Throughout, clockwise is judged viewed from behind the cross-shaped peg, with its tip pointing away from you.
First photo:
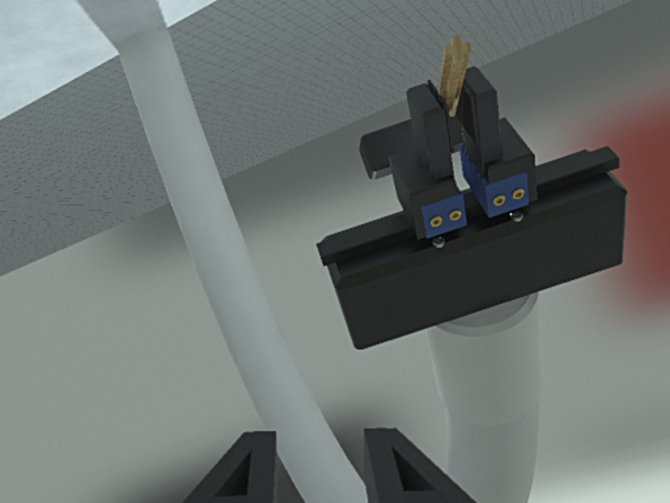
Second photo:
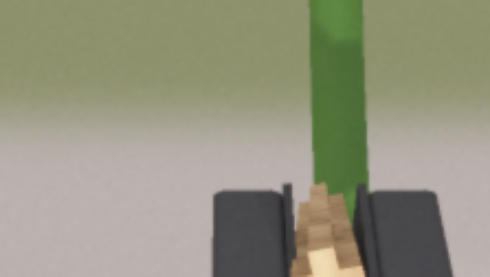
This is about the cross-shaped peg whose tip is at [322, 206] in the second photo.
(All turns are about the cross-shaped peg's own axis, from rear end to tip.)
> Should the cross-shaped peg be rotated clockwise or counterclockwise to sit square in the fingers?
Clockwise

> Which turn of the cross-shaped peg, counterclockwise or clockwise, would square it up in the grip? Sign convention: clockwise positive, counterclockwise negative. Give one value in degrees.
12
